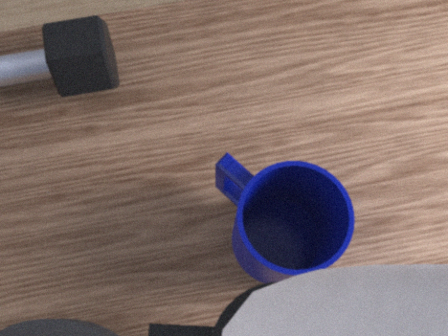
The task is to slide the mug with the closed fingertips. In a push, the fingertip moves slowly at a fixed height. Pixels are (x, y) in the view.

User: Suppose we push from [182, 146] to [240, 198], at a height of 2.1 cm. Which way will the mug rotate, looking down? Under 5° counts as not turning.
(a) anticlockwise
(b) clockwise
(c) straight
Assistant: c
